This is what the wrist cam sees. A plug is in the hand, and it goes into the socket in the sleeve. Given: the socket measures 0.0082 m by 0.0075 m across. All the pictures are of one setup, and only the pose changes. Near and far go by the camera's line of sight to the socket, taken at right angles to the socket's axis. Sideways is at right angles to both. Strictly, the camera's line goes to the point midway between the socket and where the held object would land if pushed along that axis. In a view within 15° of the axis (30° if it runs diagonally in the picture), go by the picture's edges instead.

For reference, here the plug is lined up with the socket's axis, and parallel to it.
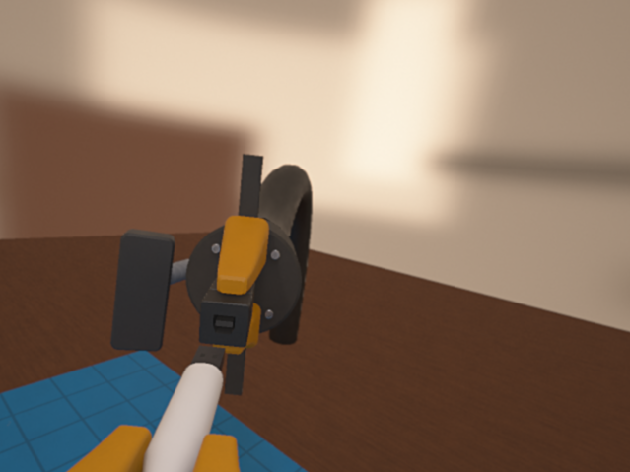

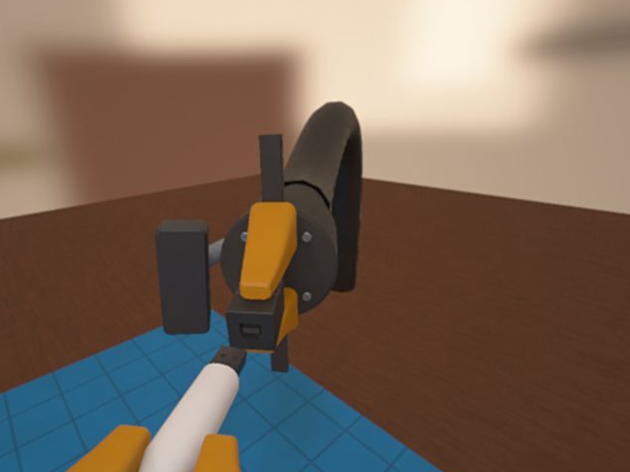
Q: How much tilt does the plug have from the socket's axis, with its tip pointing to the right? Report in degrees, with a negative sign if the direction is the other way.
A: 6
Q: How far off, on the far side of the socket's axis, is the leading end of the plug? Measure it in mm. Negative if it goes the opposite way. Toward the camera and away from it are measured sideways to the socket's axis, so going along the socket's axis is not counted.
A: -7.3
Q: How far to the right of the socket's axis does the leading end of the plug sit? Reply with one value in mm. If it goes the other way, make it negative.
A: -2.4
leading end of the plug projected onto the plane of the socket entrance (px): (249, 315)

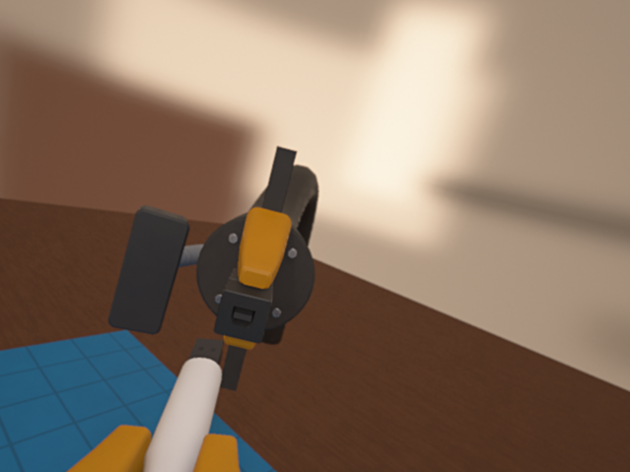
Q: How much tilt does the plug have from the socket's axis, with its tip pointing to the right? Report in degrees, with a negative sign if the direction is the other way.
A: -2
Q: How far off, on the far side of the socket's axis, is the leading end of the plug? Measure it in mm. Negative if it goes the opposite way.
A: 4.1
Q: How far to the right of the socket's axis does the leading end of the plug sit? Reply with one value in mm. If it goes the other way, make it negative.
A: -6.8
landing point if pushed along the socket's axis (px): (221, 321)

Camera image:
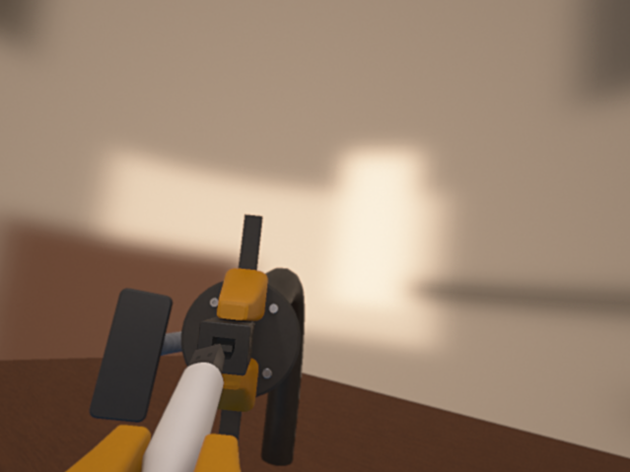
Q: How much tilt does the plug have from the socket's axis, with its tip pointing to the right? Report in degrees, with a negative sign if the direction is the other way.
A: 1
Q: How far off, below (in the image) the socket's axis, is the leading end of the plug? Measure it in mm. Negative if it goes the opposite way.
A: 0.5
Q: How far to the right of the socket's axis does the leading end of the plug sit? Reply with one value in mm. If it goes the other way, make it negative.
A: -1.3
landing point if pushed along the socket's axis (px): (219, 349)

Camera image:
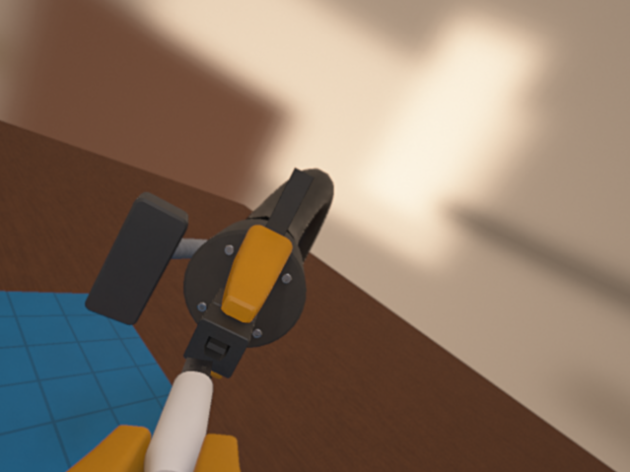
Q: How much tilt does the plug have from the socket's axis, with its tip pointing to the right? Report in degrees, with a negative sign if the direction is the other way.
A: -5
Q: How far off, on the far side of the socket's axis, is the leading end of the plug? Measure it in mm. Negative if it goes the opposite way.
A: 2.0
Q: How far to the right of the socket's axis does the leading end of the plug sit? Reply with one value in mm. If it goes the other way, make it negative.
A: -2.3
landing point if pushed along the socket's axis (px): (207, 351)

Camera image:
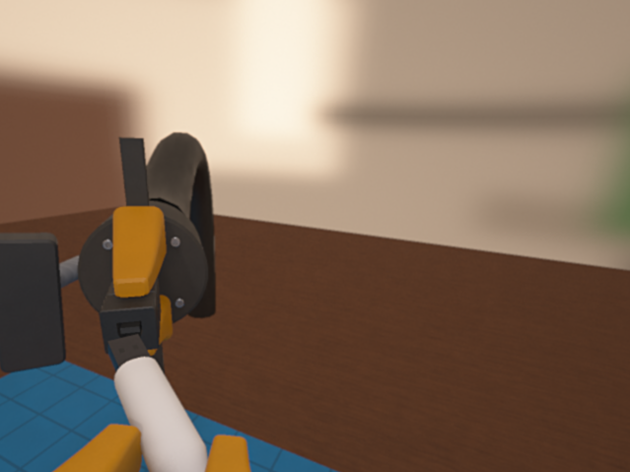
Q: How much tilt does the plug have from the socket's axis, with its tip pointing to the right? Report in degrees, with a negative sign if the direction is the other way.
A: -22
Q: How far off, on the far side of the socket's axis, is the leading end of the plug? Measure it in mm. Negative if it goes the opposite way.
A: -9.0
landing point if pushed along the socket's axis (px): (132, 308)
